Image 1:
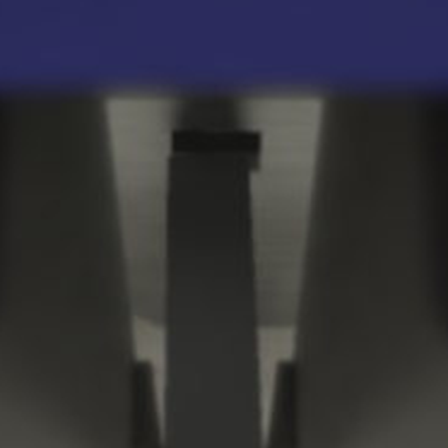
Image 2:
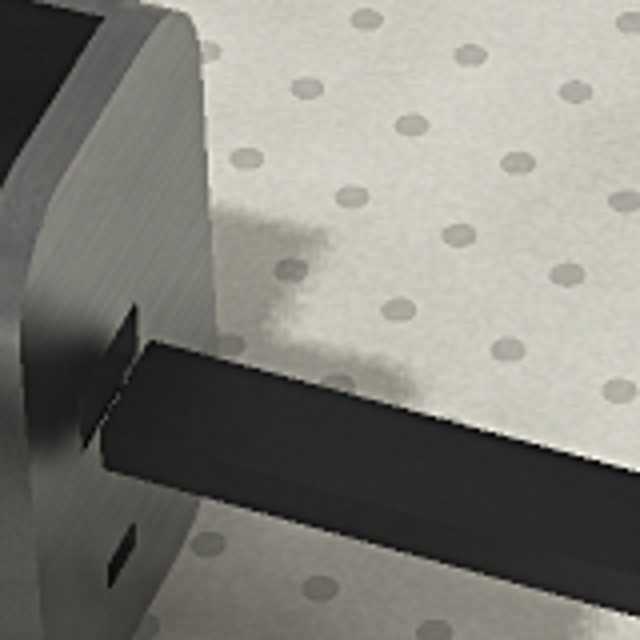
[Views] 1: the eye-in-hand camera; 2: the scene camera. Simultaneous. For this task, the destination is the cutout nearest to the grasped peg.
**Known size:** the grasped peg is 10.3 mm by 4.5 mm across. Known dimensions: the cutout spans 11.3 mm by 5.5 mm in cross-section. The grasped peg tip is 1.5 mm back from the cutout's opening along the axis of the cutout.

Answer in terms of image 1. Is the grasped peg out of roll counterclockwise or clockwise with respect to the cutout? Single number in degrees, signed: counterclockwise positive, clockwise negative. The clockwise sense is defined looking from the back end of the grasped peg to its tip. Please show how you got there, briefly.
Across its tip, its midline runs from [167, 169] to [248, 168]
Matched to the cutout, that would run from [167, 169] to [248, 169]
So it's rolled about 1° counterclockwise
=> 1
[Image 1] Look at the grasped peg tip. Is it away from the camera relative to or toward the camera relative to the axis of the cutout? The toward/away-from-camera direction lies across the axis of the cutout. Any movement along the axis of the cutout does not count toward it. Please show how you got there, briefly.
Image 1: tip at [208, 169], cutout at [215, 151]
Image 2: tip at [123, 403], cutout at [109, 376]
Let g be the gap along the axis, d the offset away from image 1's camera, and s the offset to the right in image 1
s ≈ -0.9 mm
In image 1 it looks 2.1 mm out along the axis: 0.55 g + 0.83 d = 2.1
In image 2 it looks 1.6 mm out along the axis: 0.95 g + 0.23 d + 0.21 s = 1.6
Solving: g = 1.5 mm, d = 1.5 mm
=> Away
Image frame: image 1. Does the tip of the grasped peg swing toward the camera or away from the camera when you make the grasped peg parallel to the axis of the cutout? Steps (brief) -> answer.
If it were straight, the grasped peg would be seen about 34° from end-on
It's seen about 37° from end-on
Its back end leans 37 - 34 = 3° away from the camera, so its tip points toward the camera
=> Away
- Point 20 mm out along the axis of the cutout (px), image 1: [215, 252]
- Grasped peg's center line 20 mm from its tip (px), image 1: [210, 278]
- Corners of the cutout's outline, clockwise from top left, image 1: [170, 131], [260, 132], [258, 171], [171, 170]
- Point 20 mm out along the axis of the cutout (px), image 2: [349, 435]
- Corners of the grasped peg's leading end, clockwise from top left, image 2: [147, 338], [147, 379], [99, 468], [98, 427]
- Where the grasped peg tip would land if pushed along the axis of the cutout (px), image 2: [106, 399]
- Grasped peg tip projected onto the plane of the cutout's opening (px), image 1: [208, 162]
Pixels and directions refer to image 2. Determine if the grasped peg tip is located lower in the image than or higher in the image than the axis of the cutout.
Lower
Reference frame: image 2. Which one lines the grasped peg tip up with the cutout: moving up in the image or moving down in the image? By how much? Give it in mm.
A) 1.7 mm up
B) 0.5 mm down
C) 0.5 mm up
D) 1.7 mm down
A
